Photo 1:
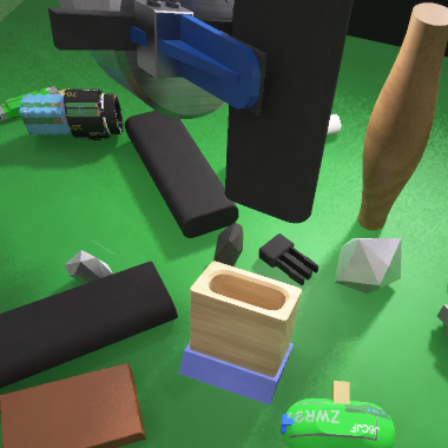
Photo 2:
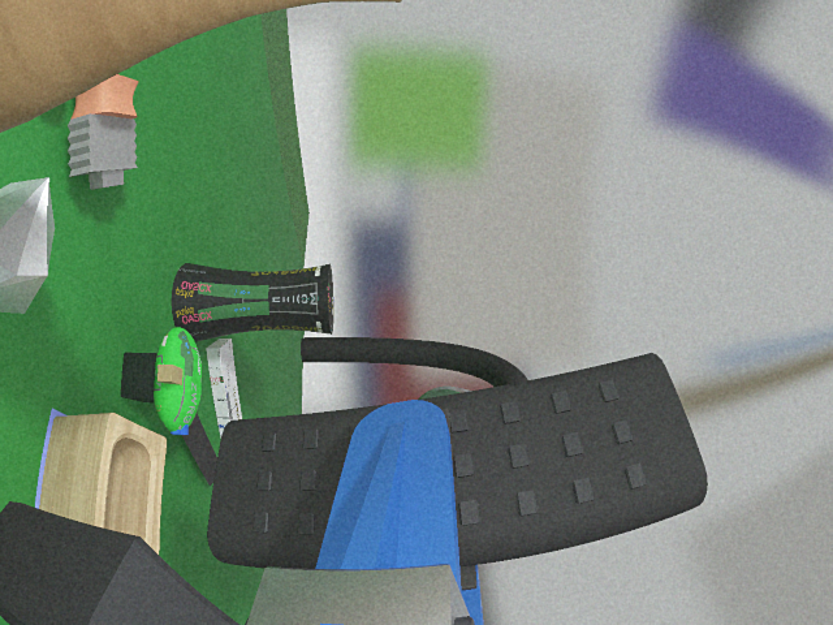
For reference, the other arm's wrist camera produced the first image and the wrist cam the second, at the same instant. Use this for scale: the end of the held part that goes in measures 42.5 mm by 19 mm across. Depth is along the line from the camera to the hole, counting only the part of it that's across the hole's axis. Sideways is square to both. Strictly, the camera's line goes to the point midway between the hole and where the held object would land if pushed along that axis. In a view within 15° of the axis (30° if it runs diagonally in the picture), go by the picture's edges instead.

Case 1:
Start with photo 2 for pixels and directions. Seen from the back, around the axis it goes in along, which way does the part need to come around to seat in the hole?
Counterclockwise
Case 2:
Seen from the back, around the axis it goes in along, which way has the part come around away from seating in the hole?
Clockwise
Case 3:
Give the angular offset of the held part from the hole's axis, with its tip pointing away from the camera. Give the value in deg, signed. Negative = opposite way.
-1
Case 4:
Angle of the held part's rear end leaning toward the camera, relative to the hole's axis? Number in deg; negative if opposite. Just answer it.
-1
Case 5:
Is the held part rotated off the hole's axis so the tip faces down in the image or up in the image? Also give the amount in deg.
up, 1 deg
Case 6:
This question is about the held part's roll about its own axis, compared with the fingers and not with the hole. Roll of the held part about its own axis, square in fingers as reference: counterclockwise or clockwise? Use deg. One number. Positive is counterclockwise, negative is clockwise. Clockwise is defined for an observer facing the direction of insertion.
26
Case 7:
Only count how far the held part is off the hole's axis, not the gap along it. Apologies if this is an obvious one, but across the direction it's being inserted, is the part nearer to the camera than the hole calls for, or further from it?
nearer
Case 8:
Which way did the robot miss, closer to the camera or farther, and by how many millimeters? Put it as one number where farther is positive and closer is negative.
-2.7 mm
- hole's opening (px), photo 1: (247, 289)
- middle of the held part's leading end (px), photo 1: (267, 204)
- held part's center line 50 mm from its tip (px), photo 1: (281, 88)
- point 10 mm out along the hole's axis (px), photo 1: (249, 274)
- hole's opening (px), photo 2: (131, 496)
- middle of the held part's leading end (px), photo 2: (232, 491)
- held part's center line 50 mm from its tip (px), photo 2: (405, 485)
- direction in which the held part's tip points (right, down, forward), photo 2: [-0.98, 0.18, 0.12]
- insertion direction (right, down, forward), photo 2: [-0.97, 0.20, 0.13]
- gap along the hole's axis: 49.9 mm
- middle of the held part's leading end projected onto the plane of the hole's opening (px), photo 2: (125, 484)
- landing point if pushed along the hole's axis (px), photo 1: (256, 288)
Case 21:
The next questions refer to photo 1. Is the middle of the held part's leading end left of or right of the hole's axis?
right
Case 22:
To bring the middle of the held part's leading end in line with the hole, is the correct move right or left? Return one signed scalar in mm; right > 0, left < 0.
-4.7
